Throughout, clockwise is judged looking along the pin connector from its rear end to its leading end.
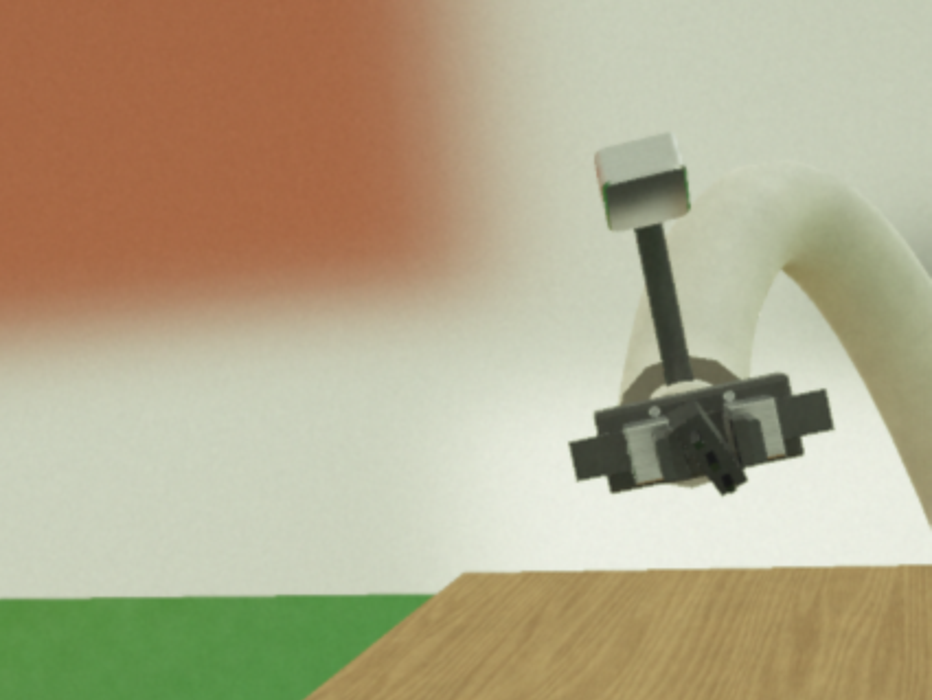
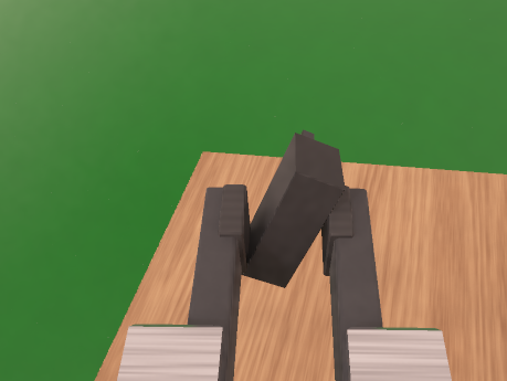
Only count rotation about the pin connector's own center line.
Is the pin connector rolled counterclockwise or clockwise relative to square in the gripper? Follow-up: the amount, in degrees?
Clockwise, 22.6°
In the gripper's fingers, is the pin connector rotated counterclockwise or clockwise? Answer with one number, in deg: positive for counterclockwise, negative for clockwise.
-22.6
